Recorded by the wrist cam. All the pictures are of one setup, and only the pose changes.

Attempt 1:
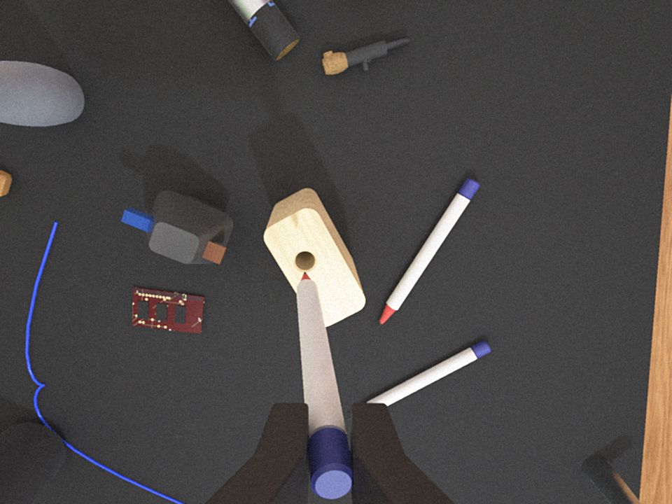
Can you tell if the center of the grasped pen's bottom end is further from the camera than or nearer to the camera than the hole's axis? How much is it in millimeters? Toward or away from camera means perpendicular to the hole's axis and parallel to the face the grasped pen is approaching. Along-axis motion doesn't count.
2.4 mm nearer

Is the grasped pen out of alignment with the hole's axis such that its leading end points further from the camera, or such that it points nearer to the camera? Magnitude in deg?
0°

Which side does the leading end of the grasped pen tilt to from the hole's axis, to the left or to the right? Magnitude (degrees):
3° left

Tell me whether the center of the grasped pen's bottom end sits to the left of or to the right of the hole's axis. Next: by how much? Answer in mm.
0.1 mm left

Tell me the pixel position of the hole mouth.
(305, 261)

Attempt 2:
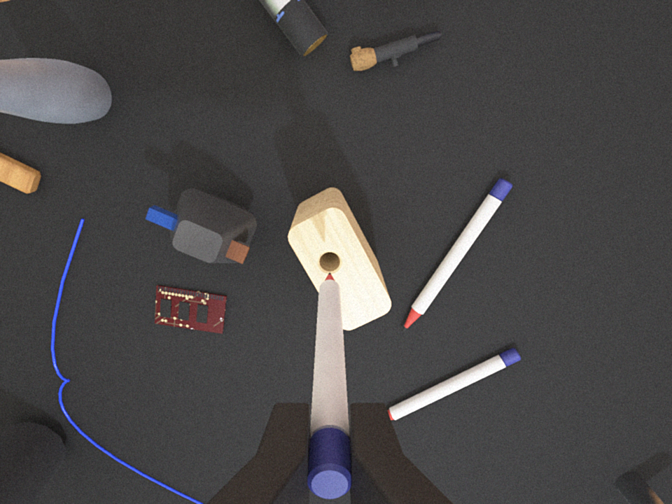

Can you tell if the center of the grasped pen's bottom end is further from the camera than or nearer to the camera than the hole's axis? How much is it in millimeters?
0.0 mm

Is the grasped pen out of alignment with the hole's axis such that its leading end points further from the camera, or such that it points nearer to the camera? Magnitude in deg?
0°

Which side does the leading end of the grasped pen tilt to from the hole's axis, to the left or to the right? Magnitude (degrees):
0°

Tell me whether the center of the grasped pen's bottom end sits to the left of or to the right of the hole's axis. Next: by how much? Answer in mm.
0.0 mm

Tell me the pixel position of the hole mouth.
(329, 262)
